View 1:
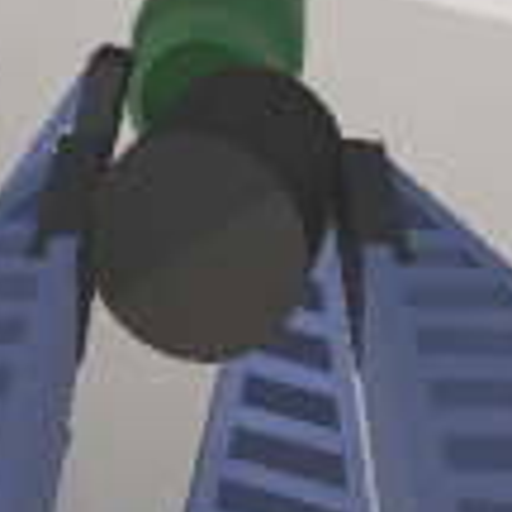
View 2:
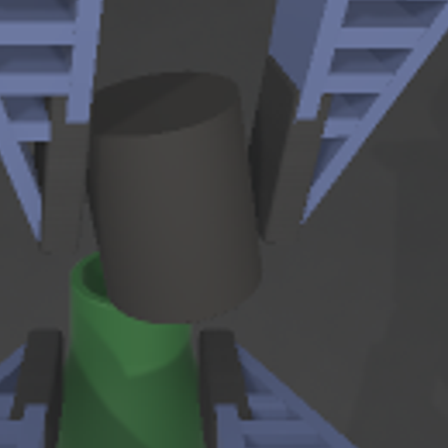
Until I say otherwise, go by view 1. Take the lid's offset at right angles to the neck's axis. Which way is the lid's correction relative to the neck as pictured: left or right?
Left
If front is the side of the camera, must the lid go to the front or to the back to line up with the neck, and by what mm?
To the front, 5 mm.
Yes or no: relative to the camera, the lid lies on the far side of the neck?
Yes
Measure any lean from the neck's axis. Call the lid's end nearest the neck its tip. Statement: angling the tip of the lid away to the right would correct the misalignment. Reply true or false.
false
